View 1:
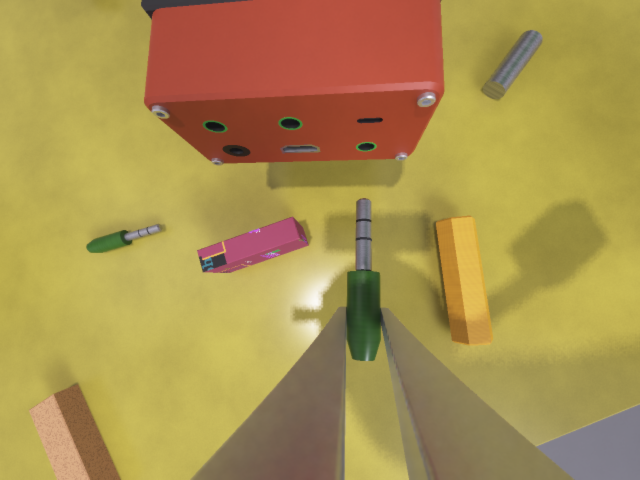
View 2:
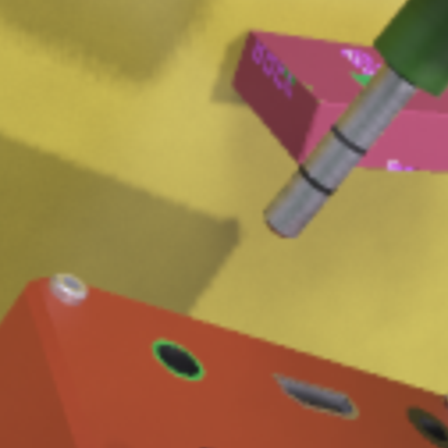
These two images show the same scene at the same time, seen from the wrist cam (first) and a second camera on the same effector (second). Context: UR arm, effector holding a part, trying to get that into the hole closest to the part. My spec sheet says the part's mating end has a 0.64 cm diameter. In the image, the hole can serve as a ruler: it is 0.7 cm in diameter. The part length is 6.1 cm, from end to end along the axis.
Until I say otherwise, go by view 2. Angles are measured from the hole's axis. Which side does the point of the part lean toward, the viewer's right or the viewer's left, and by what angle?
The viewer's left, 4°
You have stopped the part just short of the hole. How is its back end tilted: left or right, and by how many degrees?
Right, 4°
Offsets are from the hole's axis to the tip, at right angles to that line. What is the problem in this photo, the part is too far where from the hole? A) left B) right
B
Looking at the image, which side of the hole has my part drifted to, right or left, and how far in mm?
Right, 0.9 mm
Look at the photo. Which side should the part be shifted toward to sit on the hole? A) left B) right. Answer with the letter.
A
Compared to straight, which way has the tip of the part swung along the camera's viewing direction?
Away from the camera
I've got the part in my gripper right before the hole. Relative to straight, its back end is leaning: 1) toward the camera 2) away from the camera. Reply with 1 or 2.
1
